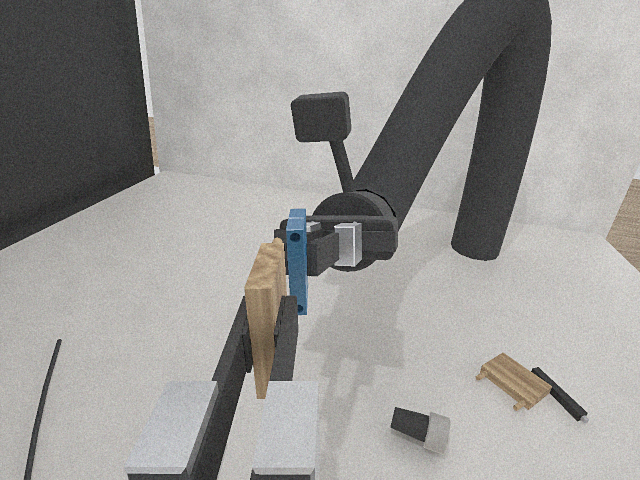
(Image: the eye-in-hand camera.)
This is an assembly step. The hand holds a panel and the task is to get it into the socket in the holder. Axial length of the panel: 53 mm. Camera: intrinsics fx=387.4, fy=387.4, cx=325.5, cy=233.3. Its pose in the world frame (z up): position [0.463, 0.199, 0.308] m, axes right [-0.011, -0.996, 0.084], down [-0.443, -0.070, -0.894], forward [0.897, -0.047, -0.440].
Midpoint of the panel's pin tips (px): (280, 278)
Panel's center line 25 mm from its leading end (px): (273, 306)
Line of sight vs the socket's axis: 29 degrees
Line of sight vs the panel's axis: 31 degrees
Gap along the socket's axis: 1.6 mm
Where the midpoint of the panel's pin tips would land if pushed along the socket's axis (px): (280, 276)
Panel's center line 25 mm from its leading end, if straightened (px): (275, 305)
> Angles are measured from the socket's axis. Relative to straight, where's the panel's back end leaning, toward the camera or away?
It's leaning away from the camera.
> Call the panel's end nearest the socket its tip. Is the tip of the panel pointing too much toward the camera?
Yes
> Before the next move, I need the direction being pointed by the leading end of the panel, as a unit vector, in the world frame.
[1.00, -0.03, -0.04]
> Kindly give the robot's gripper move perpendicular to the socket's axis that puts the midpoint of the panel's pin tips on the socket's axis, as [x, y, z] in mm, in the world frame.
[0.1, -8.4, 2.0]
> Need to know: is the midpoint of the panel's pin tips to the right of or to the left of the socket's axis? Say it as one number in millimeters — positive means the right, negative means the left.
-8.2
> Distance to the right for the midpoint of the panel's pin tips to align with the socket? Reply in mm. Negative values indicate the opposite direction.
+8.2
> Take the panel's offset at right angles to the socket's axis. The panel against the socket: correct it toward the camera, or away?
toward the camera
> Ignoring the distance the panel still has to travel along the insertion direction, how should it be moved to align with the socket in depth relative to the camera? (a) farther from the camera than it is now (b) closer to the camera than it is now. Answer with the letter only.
b
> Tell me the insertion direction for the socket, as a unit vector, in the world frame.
[1.00, 0.00, -0.07]
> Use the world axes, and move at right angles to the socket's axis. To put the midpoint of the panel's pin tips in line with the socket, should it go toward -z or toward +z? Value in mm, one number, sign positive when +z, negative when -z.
+2.0
